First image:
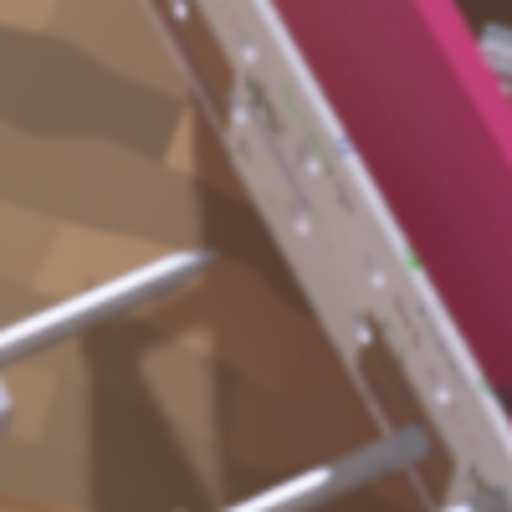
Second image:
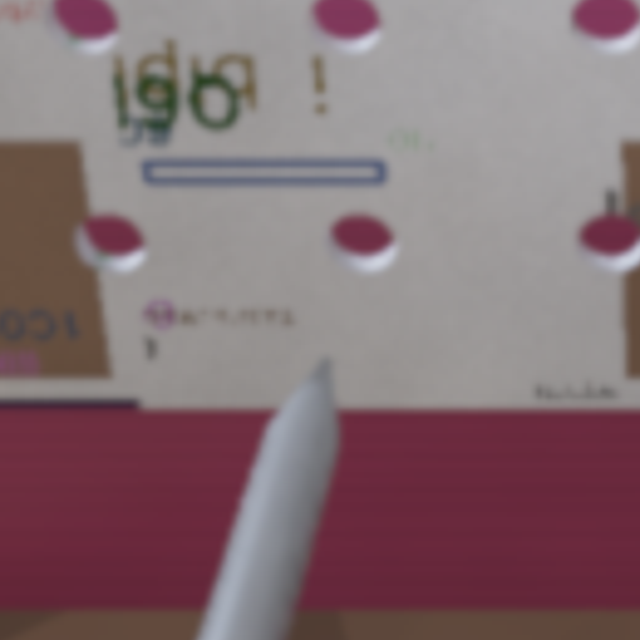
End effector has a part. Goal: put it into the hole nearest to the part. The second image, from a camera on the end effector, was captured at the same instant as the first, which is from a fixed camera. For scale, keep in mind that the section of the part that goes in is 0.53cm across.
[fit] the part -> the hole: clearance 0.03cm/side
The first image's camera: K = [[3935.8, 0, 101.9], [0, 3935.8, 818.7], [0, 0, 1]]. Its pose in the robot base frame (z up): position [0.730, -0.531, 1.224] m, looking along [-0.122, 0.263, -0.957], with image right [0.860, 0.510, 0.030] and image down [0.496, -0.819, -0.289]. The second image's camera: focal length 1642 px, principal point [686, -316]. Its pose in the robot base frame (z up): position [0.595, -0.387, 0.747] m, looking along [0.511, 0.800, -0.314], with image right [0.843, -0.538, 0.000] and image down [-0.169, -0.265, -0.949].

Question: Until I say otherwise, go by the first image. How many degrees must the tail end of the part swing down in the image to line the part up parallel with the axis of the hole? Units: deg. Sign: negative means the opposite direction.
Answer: 0
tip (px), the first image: [219, 252]
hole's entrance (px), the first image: [297, 216]
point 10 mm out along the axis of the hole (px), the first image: [241, 241]
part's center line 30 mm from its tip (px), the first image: [47, 328]
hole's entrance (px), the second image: [360, 243]
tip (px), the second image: [326, 361]
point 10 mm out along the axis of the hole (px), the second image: [336, 324]
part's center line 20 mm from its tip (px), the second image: [260, 580]
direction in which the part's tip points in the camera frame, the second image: [0.00, -0.32, 0.95]
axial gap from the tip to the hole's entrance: 14 mm
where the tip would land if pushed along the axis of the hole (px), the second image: [360, 244]
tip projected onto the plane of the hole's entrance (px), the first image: [297, 216]
